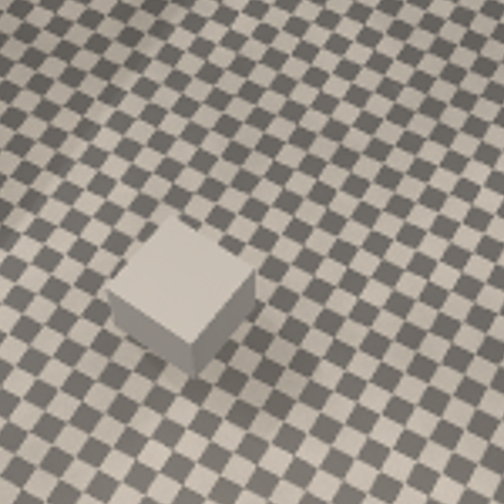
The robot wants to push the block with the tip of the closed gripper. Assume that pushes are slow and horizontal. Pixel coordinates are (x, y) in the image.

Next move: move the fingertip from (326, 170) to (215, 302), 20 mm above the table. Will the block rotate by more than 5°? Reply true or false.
true
